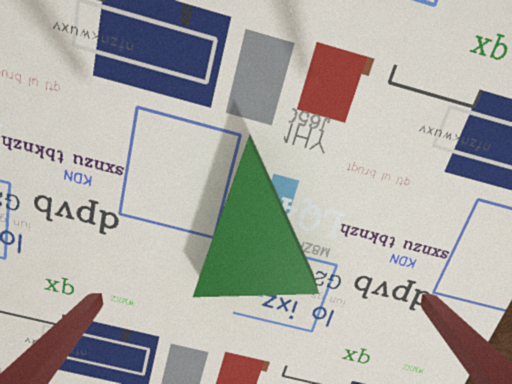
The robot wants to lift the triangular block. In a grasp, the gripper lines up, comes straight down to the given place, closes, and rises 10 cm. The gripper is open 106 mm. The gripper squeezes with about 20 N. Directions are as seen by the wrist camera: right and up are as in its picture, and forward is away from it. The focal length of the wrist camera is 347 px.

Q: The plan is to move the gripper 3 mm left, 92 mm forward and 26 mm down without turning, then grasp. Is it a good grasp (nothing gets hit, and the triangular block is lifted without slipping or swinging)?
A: No
